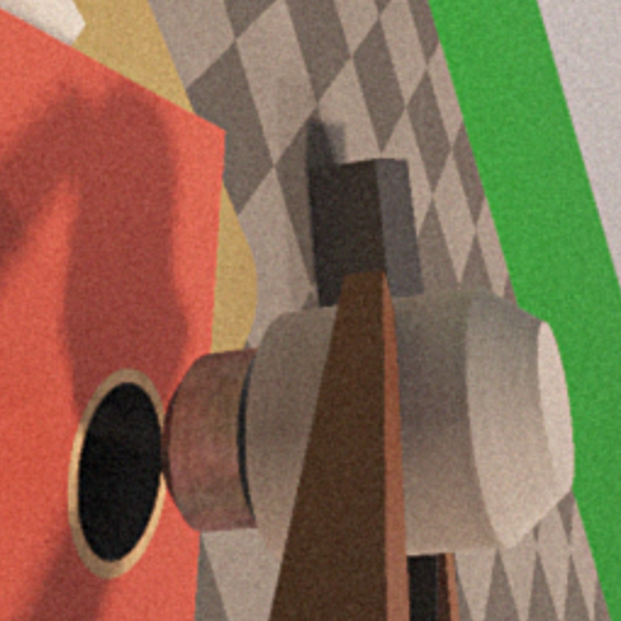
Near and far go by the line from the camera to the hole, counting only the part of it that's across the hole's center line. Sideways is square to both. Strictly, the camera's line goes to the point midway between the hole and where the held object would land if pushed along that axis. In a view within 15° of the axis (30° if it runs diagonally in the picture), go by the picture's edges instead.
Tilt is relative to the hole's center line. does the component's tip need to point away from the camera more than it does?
yes
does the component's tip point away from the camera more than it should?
no
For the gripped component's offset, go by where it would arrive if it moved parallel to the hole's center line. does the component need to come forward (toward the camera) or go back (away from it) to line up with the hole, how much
back, 2.9 mm
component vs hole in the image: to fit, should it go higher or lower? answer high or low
low
